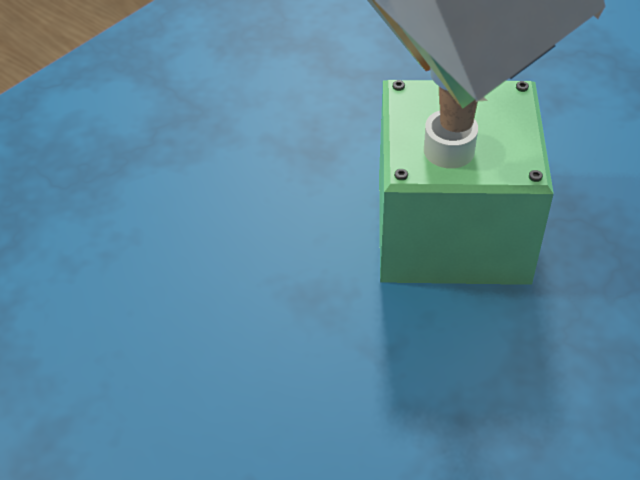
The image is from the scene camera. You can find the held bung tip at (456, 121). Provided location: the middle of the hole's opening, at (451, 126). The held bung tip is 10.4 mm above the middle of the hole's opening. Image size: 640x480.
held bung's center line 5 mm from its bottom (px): (457, 108)
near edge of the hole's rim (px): (450, 140)
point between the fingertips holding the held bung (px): (462, 74)
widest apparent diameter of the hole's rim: 41 px
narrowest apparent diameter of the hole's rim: 28 px
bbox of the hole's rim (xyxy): [431, 112, 472, 140]
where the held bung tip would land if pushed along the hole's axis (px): (454, 145)

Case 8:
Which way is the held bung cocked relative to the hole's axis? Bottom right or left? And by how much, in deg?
right, 2°

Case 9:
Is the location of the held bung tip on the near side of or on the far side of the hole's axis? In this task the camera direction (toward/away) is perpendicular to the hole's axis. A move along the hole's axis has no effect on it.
near side

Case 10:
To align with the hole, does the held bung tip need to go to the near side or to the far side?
far side
